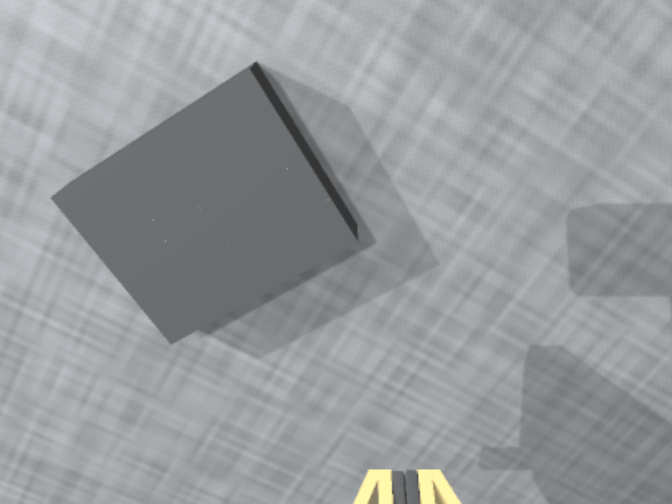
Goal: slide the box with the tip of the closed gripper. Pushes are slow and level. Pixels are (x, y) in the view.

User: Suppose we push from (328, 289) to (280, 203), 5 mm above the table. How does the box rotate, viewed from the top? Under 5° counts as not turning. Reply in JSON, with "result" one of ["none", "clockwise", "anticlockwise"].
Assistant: {"result": "anticlockwise"}
